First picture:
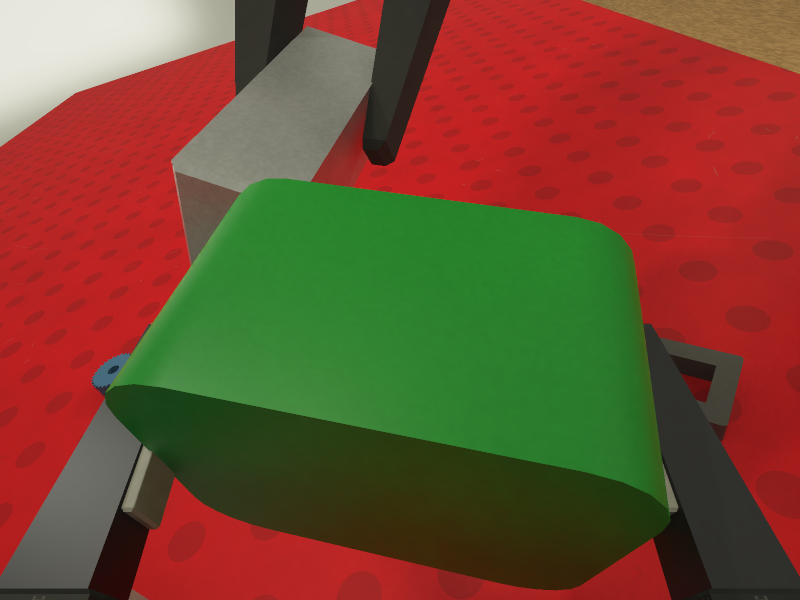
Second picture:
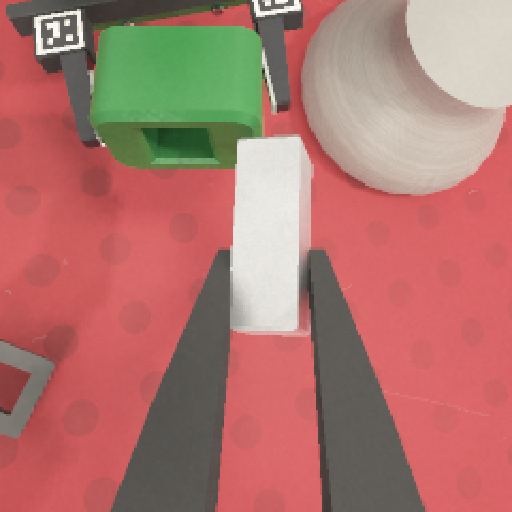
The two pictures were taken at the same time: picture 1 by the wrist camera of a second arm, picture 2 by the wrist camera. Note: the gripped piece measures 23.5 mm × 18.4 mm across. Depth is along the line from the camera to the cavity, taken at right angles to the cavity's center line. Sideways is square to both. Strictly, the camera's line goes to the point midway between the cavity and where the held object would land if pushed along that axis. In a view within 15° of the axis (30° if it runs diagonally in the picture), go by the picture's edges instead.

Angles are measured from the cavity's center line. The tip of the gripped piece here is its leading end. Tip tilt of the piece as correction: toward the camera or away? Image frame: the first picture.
As correction, the tip should be tilted 2° away from the camera.

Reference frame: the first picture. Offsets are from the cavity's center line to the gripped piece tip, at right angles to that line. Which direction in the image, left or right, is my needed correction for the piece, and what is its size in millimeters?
Right, 30 mm

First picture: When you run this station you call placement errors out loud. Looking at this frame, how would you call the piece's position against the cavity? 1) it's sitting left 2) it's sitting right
1

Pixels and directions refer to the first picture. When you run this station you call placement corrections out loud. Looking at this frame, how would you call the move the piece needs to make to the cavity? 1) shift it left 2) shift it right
2

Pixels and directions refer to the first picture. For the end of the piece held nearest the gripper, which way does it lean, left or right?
right

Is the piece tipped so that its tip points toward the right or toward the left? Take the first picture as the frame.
Its tip points toward the left.
